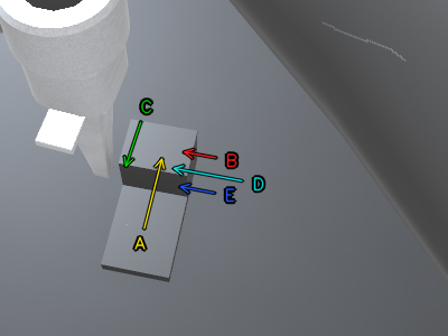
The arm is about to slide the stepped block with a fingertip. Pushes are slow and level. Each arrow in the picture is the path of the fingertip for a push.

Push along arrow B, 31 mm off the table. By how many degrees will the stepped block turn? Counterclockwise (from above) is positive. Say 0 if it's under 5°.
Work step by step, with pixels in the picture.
The push goes from (215, 157) to (184, 152).
In the picture, it goes mostly left.
The center of mass is at (155, 180). Projected to the push's height, it's at (155, 173).
The push's line passes above the center of mass.
Pushing left, above the center of mass, turns it counterclockwise.
Answer: 11
